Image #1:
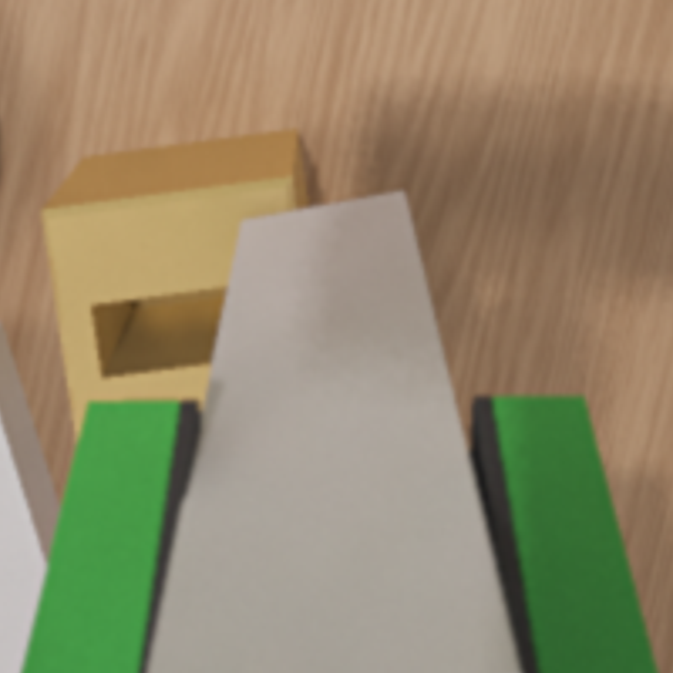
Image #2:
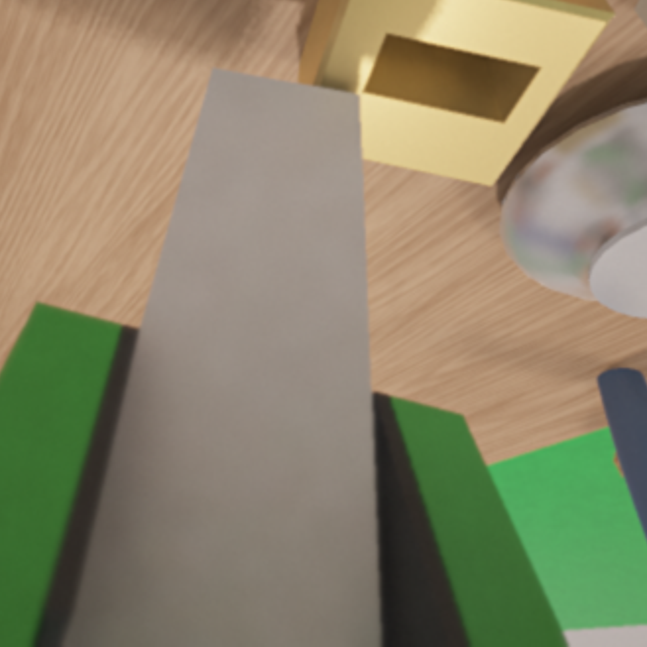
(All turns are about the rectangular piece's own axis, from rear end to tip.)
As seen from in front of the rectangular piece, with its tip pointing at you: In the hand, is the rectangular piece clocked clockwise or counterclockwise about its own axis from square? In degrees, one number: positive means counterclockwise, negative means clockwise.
-10
